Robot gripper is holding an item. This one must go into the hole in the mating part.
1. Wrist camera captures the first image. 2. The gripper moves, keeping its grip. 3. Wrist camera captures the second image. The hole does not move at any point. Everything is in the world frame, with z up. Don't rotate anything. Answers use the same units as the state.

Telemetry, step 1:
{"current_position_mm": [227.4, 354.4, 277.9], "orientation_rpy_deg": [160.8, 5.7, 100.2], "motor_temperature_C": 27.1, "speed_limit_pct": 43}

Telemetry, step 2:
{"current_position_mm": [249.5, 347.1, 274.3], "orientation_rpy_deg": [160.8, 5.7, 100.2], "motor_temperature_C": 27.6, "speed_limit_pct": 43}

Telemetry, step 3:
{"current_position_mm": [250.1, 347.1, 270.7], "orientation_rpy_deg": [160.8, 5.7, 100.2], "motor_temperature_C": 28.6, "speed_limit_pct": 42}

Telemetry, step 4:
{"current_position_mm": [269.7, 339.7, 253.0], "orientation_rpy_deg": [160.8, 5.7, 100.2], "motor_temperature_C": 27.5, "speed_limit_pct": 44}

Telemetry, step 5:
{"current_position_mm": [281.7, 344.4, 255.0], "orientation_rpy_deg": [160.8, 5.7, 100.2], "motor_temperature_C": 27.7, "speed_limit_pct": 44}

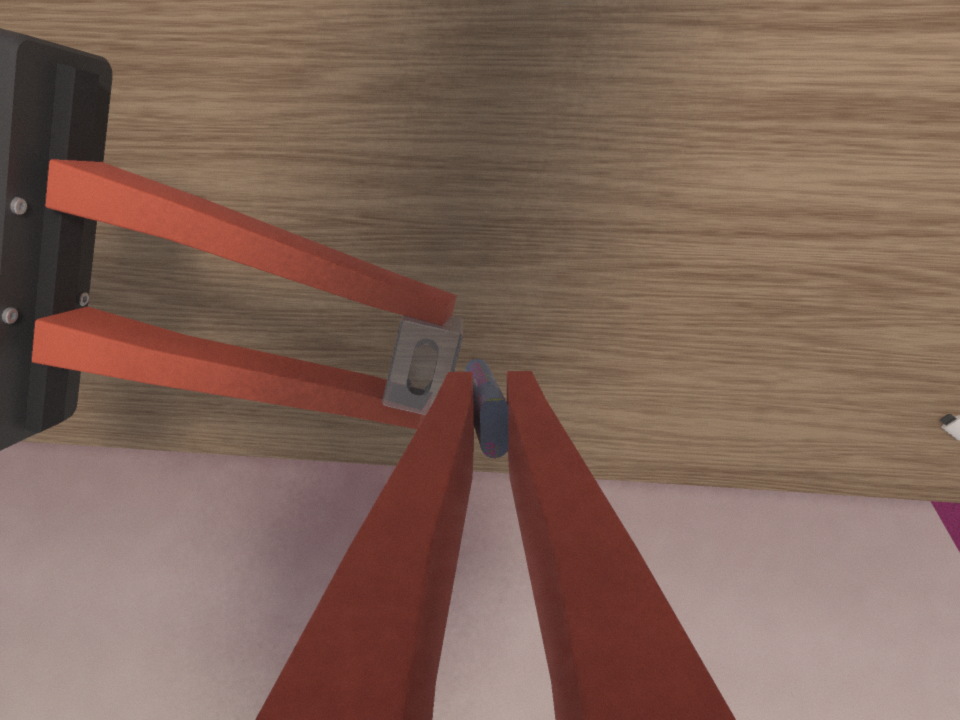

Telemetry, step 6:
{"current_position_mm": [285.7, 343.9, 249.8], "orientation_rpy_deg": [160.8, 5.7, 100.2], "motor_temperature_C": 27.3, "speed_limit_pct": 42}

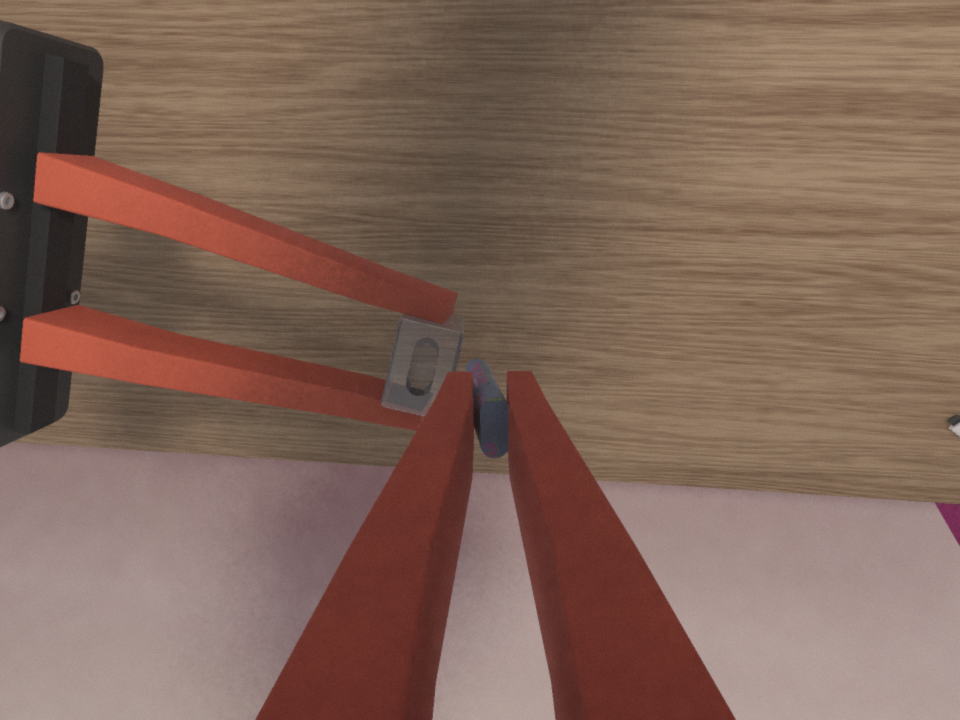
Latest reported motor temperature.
27.3 C
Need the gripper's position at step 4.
[269.7, 339.7, 253.0]
